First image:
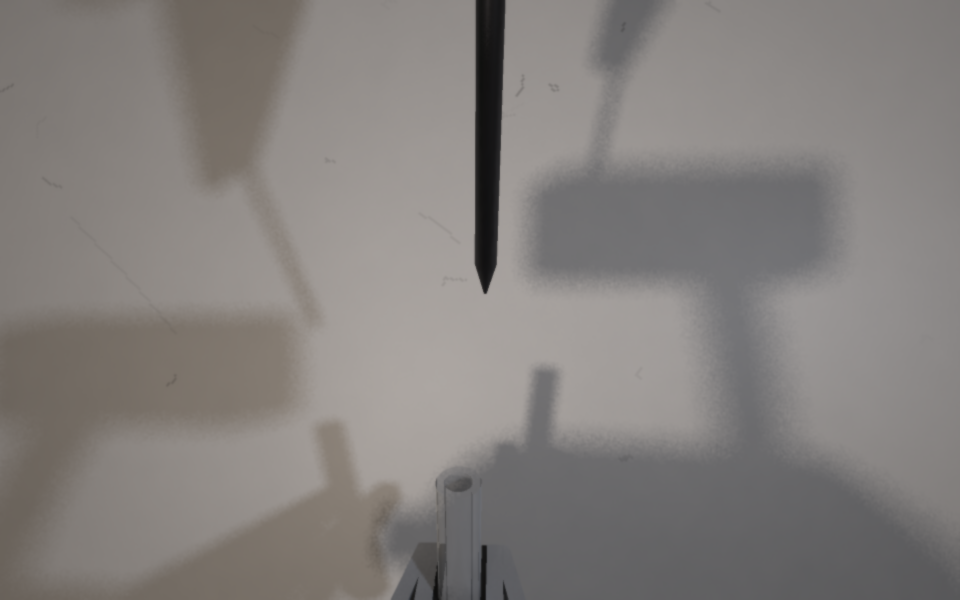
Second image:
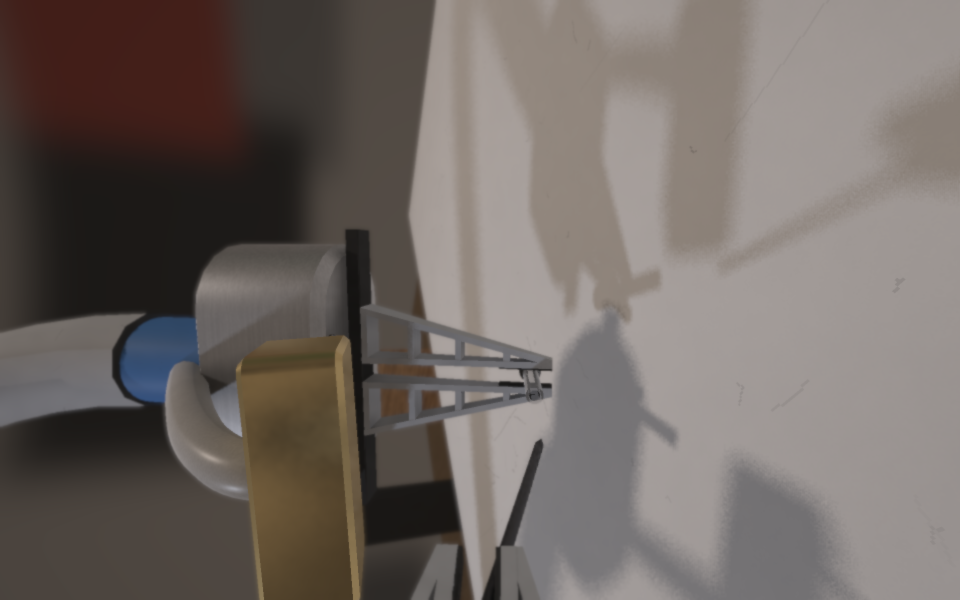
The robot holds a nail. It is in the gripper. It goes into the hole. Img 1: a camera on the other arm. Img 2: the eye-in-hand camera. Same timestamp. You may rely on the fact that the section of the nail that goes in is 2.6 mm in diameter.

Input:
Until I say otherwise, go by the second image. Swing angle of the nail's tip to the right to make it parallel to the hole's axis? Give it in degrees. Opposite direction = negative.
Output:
-13
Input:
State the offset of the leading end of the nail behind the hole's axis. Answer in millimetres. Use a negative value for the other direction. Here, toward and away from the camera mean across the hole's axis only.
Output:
3.4
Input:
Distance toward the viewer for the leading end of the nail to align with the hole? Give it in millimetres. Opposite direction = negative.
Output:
3.4
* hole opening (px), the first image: [458, 481]
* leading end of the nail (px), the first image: [485, 293]
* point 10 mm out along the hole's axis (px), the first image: [458, 419]
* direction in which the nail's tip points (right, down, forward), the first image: [-0.01, 0.87, 0.49]
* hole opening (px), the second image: [534, 395]
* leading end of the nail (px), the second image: [541, 439]
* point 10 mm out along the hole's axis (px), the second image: [536, 405]
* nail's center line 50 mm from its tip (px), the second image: [502, 561]
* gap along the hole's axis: 27.6 mm
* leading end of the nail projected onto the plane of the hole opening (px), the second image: [534, 404]
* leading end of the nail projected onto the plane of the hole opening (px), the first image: [483, 481]
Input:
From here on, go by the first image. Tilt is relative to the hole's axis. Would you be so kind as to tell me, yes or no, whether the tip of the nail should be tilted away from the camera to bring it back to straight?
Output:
No
